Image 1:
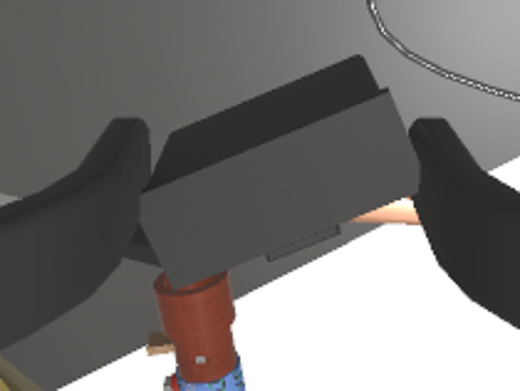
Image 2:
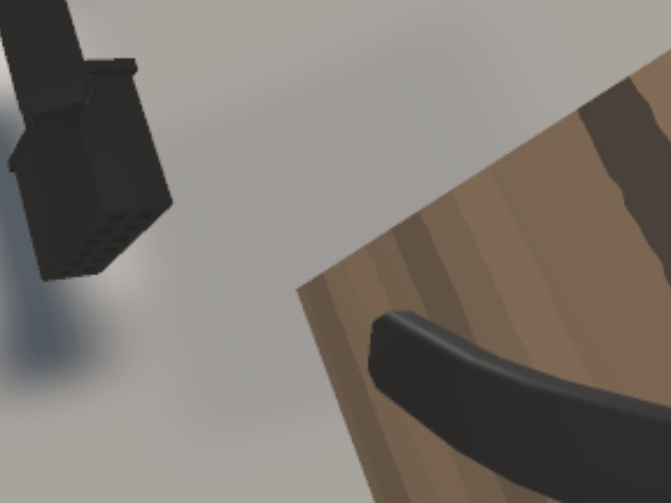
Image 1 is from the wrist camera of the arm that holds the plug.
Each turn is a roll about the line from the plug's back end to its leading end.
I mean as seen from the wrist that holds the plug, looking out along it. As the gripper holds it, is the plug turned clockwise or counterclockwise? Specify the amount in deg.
counterclockwise, 23 deg

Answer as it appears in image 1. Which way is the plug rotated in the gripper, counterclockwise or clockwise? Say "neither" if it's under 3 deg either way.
counterclockwise

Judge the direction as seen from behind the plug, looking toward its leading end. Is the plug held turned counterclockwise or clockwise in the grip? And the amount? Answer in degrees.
counterclockwise, 23 deg

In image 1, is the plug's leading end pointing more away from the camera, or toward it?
away
